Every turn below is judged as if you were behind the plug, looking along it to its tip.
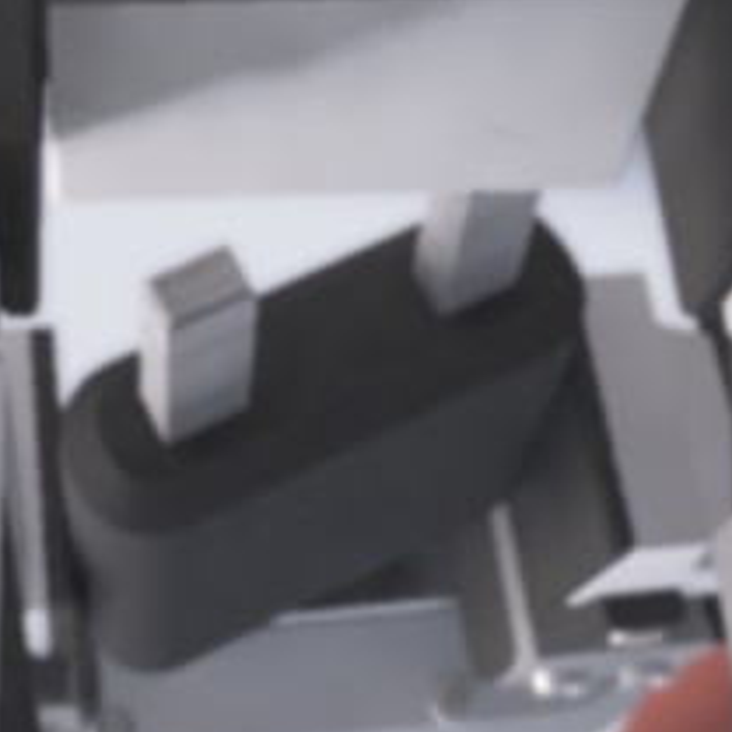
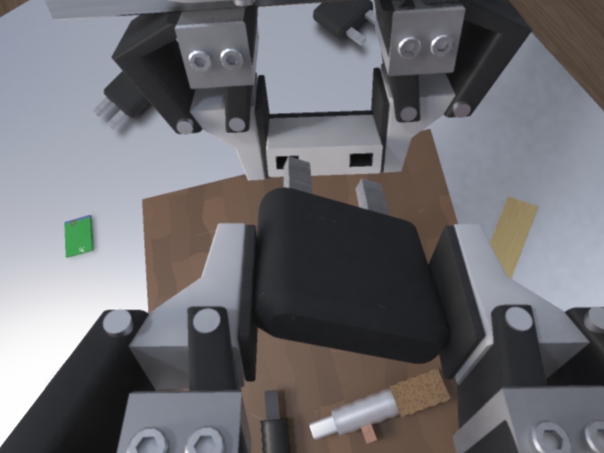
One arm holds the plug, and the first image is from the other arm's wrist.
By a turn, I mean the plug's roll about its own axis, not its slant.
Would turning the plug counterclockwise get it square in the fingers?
yes
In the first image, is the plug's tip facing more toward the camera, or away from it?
toward
